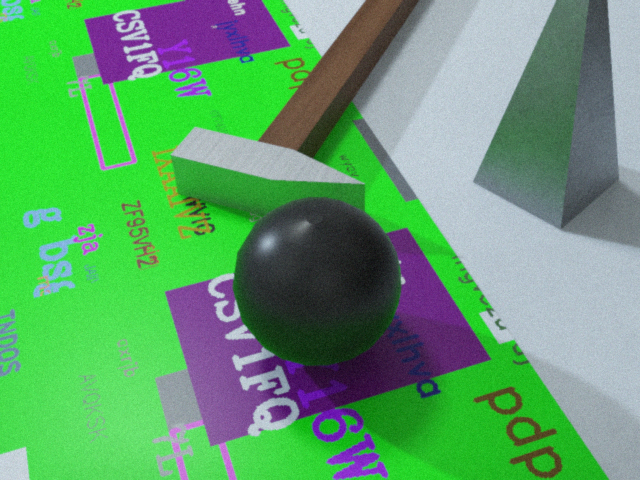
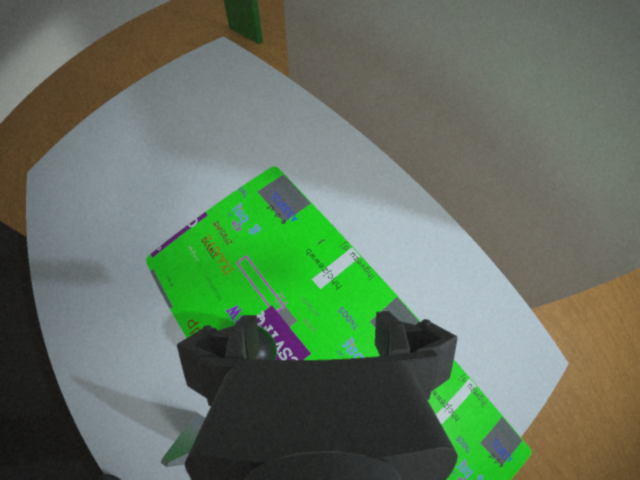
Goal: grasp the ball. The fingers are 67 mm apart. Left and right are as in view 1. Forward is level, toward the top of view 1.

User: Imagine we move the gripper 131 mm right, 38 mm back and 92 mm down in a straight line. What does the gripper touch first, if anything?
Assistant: Nothing
